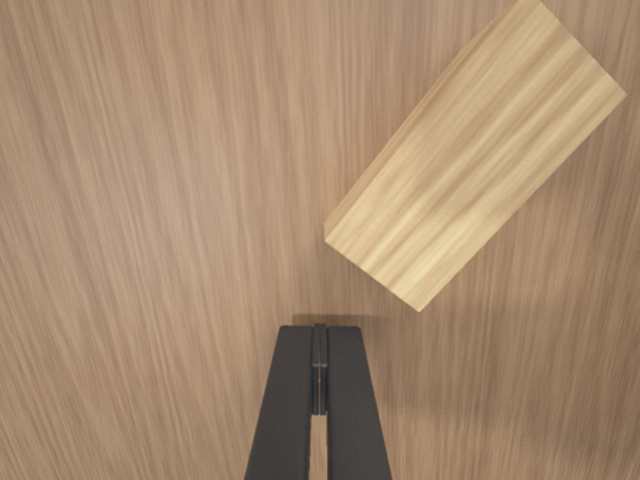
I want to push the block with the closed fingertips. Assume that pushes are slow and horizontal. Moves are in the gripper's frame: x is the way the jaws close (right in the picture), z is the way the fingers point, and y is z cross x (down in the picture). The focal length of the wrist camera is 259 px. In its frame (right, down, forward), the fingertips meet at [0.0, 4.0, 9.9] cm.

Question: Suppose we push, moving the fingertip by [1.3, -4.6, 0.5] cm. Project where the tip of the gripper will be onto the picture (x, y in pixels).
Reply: [359, 228]

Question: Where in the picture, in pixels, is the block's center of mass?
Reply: [441, 173]

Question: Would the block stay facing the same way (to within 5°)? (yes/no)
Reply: no

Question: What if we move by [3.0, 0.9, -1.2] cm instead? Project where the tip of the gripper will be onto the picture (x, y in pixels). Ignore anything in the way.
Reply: [406, 392]
